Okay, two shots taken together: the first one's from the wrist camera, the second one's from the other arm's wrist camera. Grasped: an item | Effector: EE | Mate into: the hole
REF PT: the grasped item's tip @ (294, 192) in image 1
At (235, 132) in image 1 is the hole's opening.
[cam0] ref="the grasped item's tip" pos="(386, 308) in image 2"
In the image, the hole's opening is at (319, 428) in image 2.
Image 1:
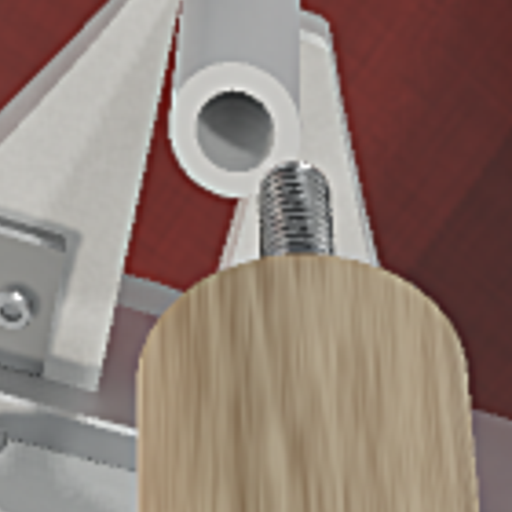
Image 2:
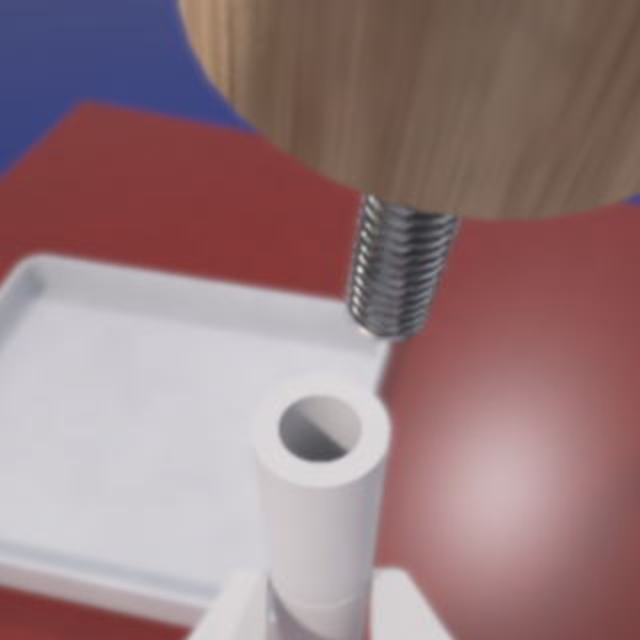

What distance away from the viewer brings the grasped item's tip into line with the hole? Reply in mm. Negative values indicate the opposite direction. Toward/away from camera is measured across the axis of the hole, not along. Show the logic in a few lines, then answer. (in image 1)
Image 1: tip at (294, 192), hole at (235, 132)
Image 2: tip at (386, 308), hole at (319, 428)
Let g be the gap along the axis, d the offset away from image 1's camera, and s the offset to the right in image 1
s ≈ 5.0 mm
In image 1 it looks 3.8 mm out along the axis: 0.45 g + 0.89 d - 0.04 s = 3.8
In image 2 it looks 8.3 mm out along the axis: 0.59 g - 0.78 d + 0.2 s = 8.3
Solving: g = 11.0 mm, d = -1.1 mm
So: 1.1
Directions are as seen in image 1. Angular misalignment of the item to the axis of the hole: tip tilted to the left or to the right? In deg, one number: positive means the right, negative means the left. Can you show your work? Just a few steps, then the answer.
Tip at (294, 192)
30 mm back along its center line: (306, 475)
If it were straight, that would be at (293, 422)
The difference has a component of 16.1 px to the right
At about 14.02 px/mm, that's 16.1 / 14.02 = 1.1 mm
Its rear end leans asin(1.1 / 30) = 2° that way, so its tip points to the left
So: -2
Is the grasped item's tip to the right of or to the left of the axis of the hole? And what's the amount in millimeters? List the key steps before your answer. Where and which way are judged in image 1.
Tip at (294, 192), hole at (235, 132)
Gap along the axis ≈ 10.9 mm
Pushed straight in, it lands at (294, 124)
Its miss has a component of 59.0 px to the right
Scale that way ≈ 11.69 px/mm
Offset = 59.0 / 11.69 = 5.0 mm
So: right, 5.0 mm
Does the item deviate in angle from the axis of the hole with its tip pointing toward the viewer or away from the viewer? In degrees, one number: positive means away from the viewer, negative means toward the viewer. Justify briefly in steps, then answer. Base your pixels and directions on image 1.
If it were straight, the item would be seen about 28° from end-on
It's seen about 37° from end-on
Its rear end leans 37 - 28 = 9° away from the viewer, so its tip points toward the viewer
So: -9
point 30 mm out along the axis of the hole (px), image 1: (225, 339)
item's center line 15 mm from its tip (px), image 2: (430, 129)
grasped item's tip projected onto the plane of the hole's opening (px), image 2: (376, 405)
